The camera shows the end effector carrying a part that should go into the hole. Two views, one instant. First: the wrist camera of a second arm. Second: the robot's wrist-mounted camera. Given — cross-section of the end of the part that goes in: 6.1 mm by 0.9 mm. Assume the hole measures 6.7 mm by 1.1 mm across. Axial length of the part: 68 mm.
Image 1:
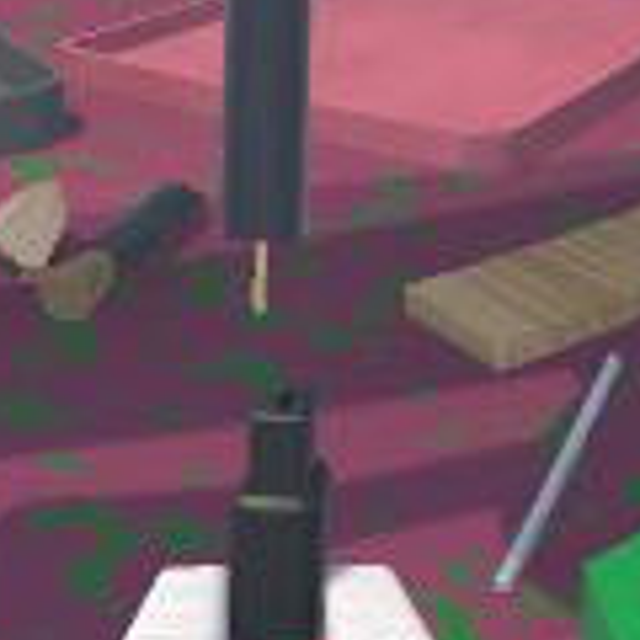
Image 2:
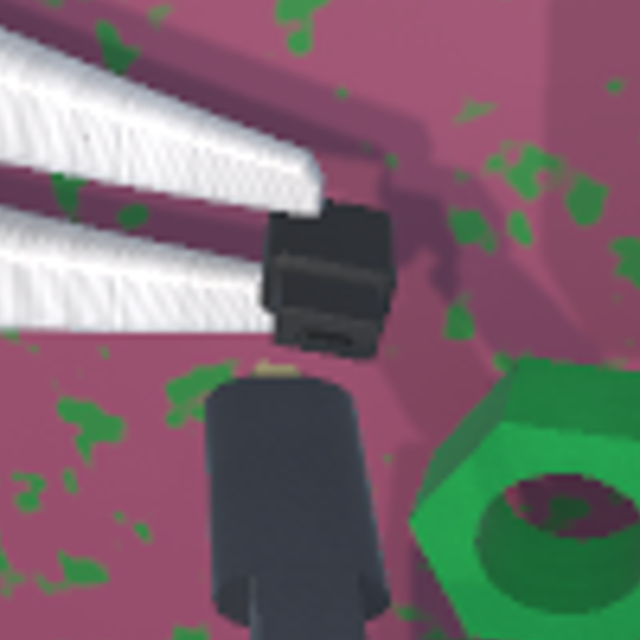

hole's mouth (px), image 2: (327, 336)

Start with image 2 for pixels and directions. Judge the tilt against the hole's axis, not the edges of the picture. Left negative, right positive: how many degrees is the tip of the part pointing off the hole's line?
-5°

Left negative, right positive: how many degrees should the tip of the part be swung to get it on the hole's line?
5°
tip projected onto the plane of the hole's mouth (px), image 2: (278, 313)
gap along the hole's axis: 10.0 mm
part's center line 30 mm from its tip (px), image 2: (297, 564)

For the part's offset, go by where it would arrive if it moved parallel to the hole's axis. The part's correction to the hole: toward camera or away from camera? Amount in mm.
Away from camera, 2.8 mm.

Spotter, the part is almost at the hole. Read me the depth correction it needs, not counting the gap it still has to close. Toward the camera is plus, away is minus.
-2.8 mm
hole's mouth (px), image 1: (284, 400)
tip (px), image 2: (275, 365)
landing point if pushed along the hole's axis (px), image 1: (256, 415)
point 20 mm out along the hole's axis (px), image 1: (288, 193)

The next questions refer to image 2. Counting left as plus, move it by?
-5.0 mm
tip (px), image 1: (258, 310)

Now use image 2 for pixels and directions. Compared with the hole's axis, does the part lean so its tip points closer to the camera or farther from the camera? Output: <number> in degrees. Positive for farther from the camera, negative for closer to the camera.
-1
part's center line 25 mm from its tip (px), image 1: (267, 35)

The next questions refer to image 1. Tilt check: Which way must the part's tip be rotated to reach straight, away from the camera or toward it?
The tip must be rotated 5° away from the camera.
